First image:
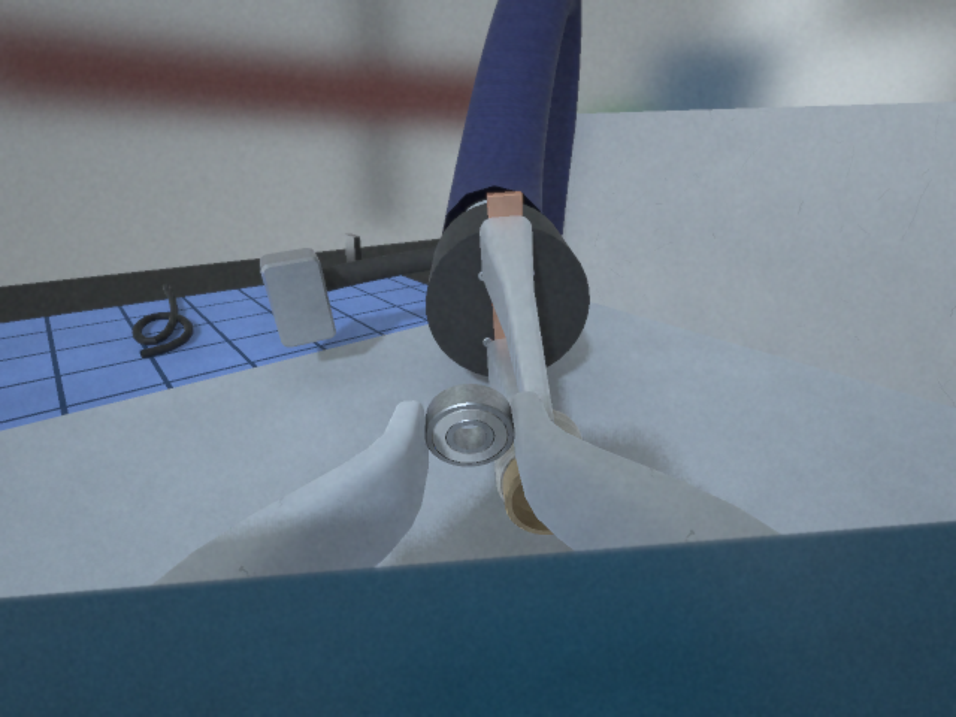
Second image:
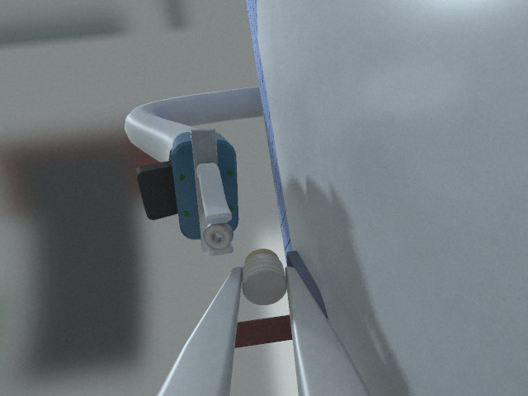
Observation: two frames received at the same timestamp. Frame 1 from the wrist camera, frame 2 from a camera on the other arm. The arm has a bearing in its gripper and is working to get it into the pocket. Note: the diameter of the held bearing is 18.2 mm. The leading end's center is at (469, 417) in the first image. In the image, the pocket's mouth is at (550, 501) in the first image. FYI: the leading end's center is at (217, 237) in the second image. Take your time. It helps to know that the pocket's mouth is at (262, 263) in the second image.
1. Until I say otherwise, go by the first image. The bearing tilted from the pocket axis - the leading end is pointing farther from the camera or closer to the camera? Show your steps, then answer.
If it were straight, the bearing would be seen about 31° from end-on
It's seen about 43° from end-on
Its tail end leans 43 - 31 = 12° farther from the camera, so its leading end points closer to the camera
Final answer: Closer
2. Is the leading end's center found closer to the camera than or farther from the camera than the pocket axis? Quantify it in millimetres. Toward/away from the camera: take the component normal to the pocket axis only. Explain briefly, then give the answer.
The first image: leading end at (469, 417), pocket at (550, 501)
The second image: leading end at (217, 237), pocket at (262, 263)
Let g be the gap along the axis, d the offset away from the first image's camera, and s the offset to the right in the first image
s ≈ -15.6 mm
In the first image it looks -19.8 mm out along the axis: 0.67 g + 0.74 d + 0.07 s = -19.8
In the second image it looks -25.8 mm across the axis (right is positive): 0.99 d - 0.17 s = -25.8
Solving: g = 3.8 mm, d = -28.7 mm
Final answer: 28.7 mm closer
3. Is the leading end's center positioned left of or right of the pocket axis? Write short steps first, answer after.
Leading end at (469, 417), pocket at (550, 501)
Gap along the axis ≈ 3.8 mm
Pushed straight in, it lands at (469, 408)
Its miss has a component of 67.6 px left
Scale that way ≈ 4.34 px/mm
Offset = 67.6 / 4.34 = 15.6 mm
Final answer: Left
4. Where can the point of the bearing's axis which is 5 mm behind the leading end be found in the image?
(469, 434)
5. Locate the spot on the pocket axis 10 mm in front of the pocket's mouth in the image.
(557, 532)
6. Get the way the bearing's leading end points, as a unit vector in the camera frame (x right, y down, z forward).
[-0.05, -0.59, 0.81]
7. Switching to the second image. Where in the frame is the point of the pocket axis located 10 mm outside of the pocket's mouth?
(261, 254)
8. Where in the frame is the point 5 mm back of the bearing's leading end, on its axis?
(219, 233)
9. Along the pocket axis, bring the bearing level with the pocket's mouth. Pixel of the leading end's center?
(216, 241)
